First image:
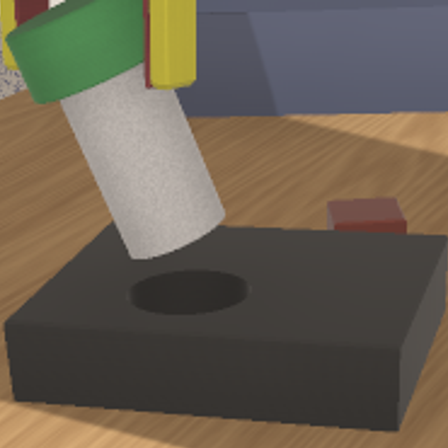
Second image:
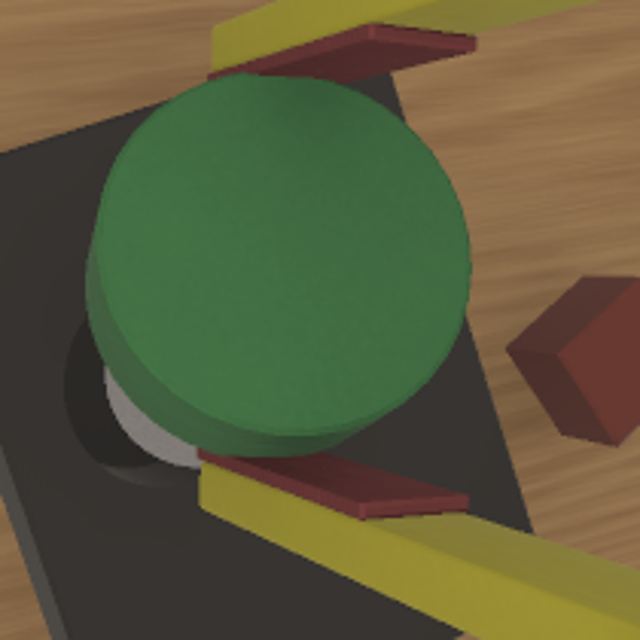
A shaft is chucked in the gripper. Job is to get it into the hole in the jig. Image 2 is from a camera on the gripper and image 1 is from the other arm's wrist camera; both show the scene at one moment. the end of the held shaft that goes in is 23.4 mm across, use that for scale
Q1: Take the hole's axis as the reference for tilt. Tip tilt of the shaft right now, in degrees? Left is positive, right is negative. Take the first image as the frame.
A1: -20°
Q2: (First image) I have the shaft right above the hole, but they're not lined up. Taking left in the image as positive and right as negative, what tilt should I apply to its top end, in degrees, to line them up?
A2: -20°
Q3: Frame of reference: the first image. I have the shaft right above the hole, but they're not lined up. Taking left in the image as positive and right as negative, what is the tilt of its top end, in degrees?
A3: 20°
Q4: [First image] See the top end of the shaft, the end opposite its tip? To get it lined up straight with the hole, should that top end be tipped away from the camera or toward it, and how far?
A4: Toward the camera, 3 degrees.
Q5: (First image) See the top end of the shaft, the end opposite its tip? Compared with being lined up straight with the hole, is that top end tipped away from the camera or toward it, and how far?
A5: Away from the camera, 3 degrees.
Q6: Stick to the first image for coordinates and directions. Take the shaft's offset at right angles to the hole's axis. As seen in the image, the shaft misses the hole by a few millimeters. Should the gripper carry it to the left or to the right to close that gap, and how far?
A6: To the right, 1.7 mm
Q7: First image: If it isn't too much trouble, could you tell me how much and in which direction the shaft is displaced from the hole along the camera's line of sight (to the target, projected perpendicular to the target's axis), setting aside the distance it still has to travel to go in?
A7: 1.2 mm away from the camera
